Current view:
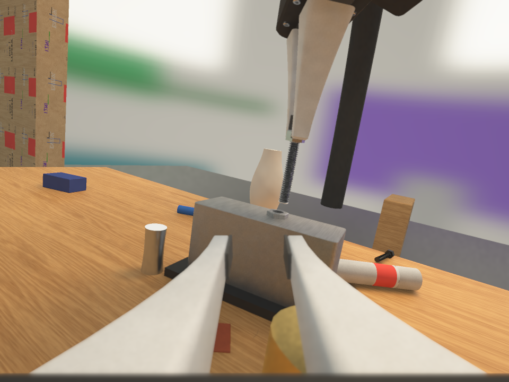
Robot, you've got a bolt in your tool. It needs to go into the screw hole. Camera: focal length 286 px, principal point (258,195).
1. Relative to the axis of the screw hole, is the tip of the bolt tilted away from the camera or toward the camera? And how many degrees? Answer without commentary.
4 deg away

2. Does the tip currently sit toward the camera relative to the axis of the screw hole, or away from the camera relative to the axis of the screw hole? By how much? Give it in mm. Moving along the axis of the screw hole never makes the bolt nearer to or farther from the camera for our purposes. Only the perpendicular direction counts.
Hard to tell from this view: somewhere between 0.0 mm and 14.0 mm away. I'd look again from closer, or from another side.

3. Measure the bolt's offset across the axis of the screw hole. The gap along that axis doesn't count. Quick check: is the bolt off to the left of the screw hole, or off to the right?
It's off to the right.

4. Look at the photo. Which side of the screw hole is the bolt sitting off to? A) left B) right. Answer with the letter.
B

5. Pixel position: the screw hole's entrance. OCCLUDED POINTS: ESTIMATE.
(278,211)

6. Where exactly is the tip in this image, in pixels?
(283,202)

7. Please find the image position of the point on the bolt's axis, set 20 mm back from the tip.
(288,177)

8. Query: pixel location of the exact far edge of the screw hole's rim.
(278,210)

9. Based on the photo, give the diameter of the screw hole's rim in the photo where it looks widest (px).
11

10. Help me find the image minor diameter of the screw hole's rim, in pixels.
3

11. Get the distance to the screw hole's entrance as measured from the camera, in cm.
21.7 cm

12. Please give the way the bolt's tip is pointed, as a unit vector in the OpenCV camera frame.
[-0.16, 0.95, 0.25]

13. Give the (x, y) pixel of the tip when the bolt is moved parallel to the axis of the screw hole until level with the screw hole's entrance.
(281,210)
